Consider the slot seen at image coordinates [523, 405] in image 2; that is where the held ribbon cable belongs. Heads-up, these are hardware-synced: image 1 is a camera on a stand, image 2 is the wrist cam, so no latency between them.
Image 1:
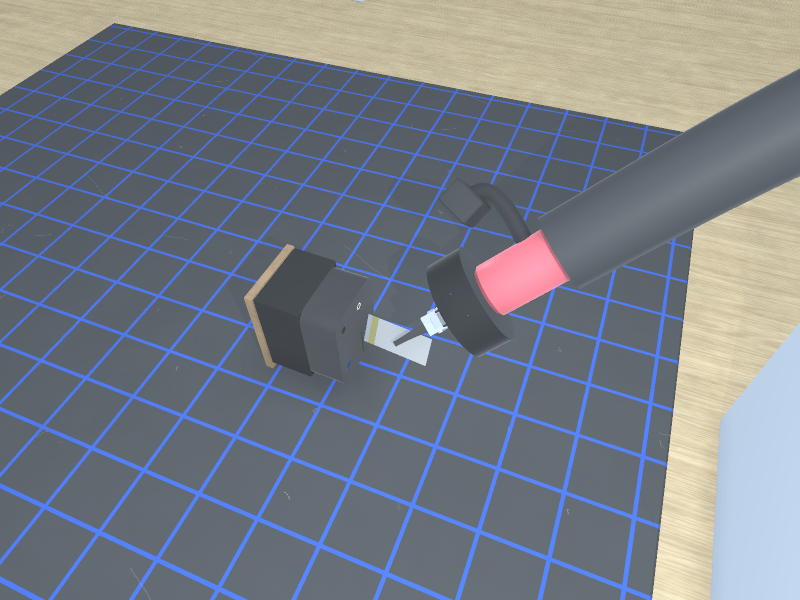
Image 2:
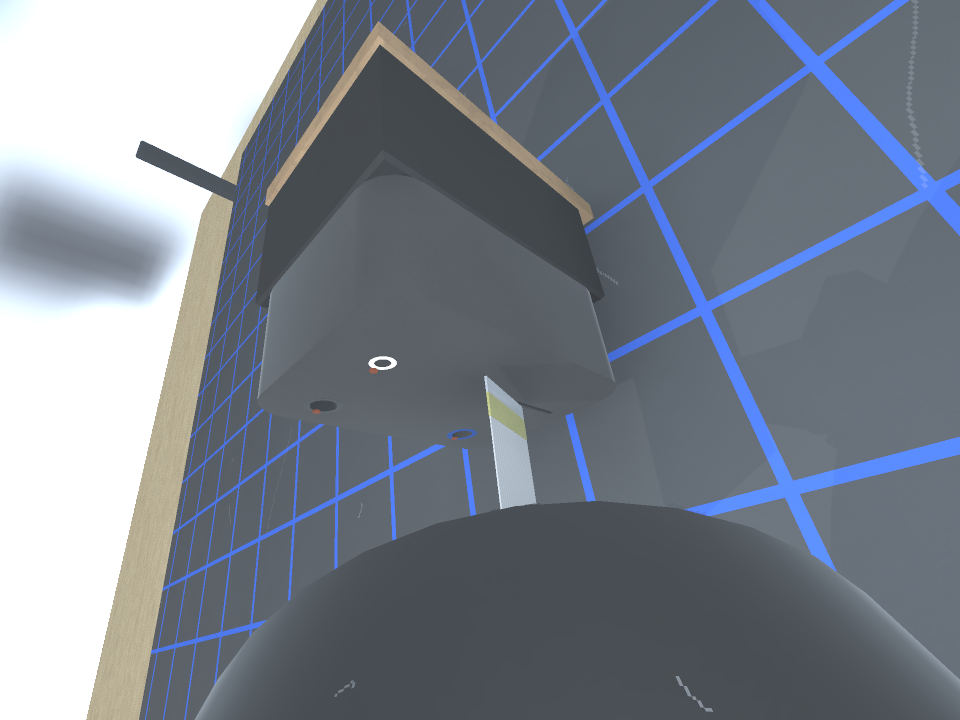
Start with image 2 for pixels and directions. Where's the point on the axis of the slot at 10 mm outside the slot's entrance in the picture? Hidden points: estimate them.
[529, 437]
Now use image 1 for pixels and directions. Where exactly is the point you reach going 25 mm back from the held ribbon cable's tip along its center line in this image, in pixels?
[392, 338]
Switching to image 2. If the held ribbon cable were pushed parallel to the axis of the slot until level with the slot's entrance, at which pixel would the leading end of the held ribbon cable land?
[503, 386]
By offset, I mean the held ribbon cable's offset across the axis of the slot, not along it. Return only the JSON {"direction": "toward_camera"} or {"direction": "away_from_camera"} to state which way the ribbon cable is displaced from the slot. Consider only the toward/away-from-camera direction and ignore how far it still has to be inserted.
{"direction": "toward_camera"}
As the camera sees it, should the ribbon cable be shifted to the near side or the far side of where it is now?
the far side
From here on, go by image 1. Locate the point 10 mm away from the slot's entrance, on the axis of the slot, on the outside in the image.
[372, 345]
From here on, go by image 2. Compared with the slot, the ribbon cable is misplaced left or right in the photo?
Left
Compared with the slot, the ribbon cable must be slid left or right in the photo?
Right
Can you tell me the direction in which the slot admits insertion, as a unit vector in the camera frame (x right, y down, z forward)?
[-0.12, -0.87, 0.47]
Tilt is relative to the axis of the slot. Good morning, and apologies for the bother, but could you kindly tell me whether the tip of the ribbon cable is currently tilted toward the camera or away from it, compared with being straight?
Toward
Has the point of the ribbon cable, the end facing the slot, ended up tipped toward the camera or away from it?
Toward the camera
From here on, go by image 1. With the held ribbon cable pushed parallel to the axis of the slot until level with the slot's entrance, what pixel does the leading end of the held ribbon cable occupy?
[364, 326]
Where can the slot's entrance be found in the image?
[362, 341]
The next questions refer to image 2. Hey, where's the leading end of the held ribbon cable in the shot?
[504, 392]
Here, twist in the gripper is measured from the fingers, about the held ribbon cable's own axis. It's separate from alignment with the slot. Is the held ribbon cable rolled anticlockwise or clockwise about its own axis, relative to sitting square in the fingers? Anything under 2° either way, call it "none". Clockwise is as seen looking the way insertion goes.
anticlockwise
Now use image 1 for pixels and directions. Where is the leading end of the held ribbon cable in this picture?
[366, 327]
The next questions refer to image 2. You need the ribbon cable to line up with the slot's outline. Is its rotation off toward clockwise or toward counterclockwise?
It's off toward clockwise.
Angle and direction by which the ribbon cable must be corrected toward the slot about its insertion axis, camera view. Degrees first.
22° counterclockwise
